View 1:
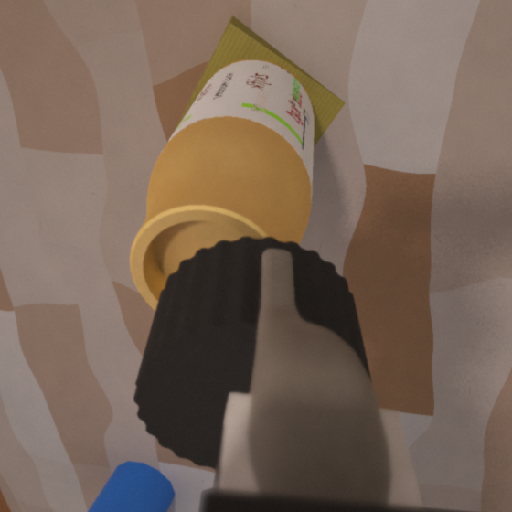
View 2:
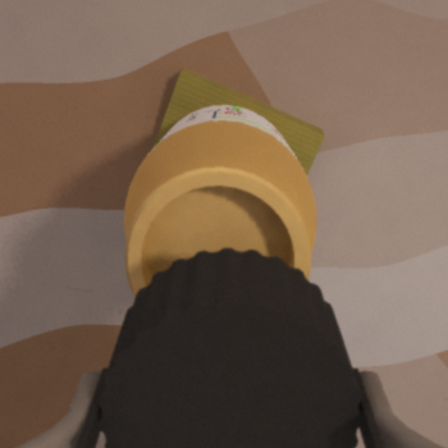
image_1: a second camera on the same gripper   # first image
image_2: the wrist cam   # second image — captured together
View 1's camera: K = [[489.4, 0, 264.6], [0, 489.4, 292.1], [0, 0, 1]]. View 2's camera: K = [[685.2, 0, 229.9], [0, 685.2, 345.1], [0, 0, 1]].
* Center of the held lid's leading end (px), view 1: (256, 319)
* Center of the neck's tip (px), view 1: (206, 277)
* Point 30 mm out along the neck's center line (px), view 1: (185, 345)
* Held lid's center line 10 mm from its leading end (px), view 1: (256, 345)
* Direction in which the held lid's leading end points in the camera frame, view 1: [0.01, -0.62, 0.78]
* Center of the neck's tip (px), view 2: (217, 263)
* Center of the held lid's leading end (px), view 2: (230, 352)
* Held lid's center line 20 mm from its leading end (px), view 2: (230, 395)
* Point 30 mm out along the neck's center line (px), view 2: (215, 300)
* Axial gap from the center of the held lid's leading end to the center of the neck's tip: 19 mm
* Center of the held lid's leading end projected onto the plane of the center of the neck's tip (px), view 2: (230, 325)
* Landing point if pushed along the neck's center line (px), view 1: (263, 279)
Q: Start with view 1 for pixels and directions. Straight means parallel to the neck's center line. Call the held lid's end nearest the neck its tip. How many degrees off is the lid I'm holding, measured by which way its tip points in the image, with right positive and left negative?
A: -5°
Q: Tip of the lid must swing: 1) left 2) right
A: 2
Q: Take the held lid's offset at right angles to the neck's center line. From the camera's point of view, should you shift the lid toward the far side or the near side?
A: The far side
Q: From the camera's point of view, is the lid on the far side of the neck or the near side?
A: The near side
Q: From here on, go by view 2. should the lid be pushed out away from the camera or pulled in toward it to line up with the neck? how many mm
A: pulled in toward the camera, 17 mm
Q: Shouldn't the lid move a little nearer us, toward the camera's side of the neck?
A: Yes
